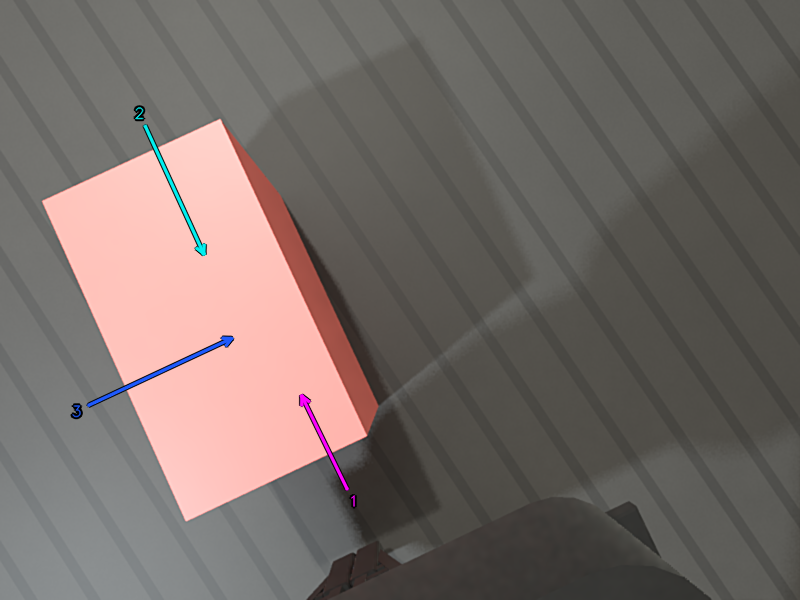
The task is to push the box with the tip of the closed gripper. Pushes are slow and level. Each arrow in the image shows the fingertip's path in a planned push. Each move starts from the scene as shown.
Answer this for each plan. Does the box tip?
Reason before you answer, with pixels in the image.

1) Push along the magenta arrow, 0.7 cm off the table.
Center of mass: [243, 323]
Path: [347, 488] to [301, 396]
The push is 0.7 cm up, and the edge of the base is 3.7 cm past the center of mass.
Tipping takes table friction over about 5.3, and most tables have less.
Answer: No.

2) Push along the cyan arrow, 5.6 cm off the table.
Center of mass: [243, 323]
Path: [145, 126] to [203, 253]
The push is 5.6 cm up, and the edge of the base is 3.7 cm past the center of mass.
Tipping takes table friction over about 0.7, and most tables have less.
Answer: No.
